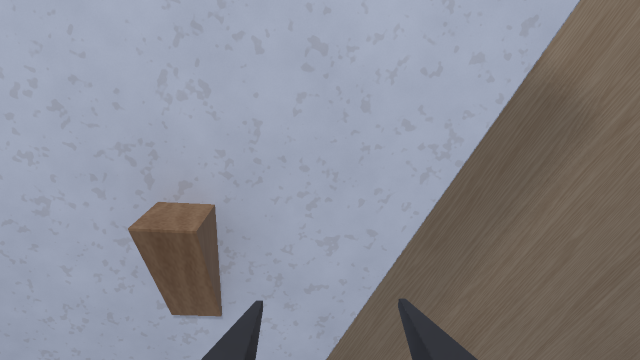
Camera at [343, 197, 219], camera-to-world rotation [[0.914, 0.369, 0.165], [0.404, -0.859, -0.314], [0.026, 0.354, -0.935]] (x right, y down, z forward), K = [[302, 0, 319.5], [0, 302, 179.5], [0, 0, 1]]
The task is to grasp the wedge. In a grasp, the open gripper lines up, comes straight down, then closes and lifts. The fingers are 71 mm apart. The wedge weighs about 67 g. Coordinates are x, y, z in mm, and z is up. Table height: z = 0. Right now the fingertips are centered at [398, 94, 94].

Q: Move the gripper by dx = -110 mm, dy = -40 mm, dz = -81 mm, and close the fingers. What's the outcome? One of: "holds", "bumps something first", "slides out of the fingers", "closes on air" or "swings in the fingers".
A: holds
